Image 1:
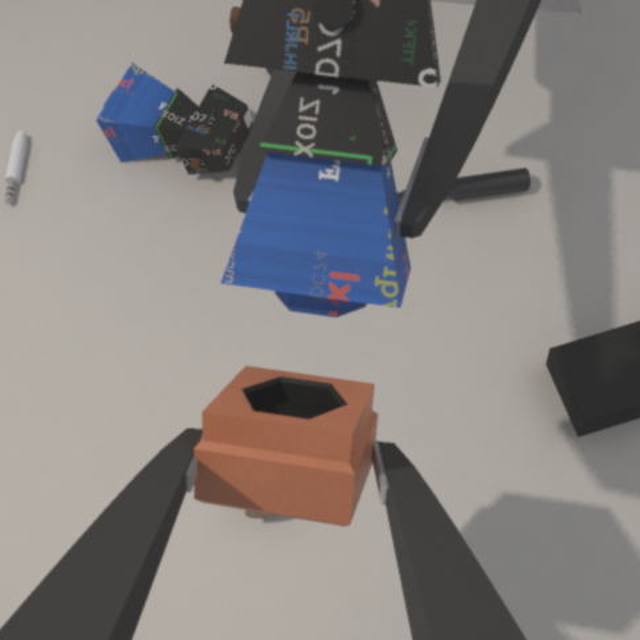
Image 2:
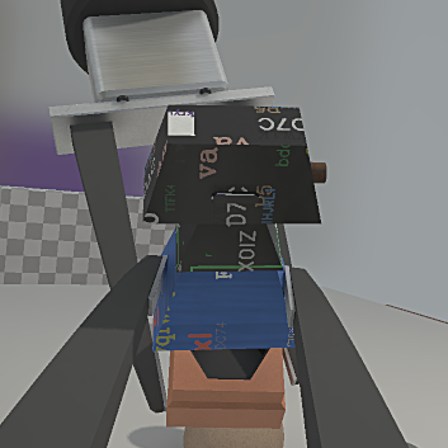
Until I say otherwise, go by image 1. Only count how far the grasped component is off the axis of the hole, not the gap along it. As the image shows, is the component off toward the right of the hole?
Yes
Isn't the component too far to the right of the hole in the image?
Yes
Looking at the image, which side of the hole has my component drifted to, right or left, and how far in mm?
Right, 5.0 mm
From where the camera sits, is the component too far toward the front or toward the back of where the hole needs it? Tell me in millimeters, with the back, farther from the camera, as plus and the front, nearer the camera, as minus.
+3.6 mm
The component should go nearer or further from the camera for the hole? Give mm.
Nearer, 3.6 mm.
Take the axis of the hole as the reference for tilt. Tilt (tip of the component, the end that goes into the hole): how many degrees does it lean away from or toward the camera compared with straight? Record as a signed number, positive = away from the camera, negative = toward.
4°
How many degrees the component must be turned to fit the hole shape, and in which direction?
3° clockwise
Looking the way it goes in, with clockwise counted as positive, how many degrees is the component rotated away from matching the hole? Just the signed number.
-3
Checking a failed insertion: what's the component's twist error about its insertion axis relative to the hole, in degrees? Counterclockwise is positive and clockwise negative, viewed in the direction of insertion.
3°
